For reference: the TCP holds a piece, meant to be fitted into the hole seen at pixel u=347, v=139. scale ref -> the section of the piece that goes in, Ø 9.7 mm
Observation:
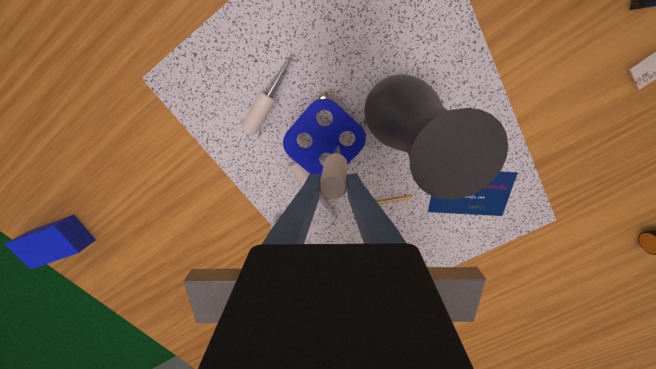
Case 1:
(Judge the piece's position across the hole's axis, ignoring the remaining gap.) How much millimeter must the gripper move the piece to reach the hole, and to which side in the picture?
8.4 mm to the right
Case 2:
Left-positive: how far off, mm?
8.4 mm
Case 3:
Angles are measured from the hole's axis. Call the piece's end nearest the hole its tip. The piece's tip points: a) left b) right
b
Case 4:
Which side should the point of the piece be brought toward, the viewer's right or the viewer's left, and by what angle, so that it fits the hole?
The viewer's left, 2°
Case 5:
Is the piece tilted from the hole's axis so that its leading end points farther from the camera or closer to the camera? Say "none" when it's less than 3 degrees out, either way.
none
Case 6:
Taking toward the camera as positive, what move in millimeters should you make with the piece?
5.4 mm
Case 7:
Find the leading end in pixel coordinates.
(338, 146)
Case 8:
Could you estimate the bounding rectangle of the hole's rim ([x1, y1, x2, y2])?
[339, 131, 355, 146]
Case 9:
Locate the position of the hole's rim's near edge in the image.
(346, 131)
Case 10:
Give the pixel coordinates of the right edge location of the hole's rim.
(355, 138)
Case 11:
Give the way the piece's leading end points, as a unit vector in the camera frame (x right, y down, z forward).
[0.06, -0.39, 0.92]
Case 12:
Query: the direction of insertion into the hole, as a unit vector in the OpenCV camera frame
[0.02, -0.40, 0.92]
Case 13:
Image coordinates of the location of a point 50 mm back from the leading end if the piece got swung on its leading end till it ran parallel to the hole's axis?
(338, 167)
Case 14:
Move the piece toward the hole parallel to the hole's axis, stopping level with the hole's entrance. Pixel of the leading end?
(338, 145)
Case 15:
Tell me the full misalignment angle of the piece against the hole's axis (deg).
2 degrees
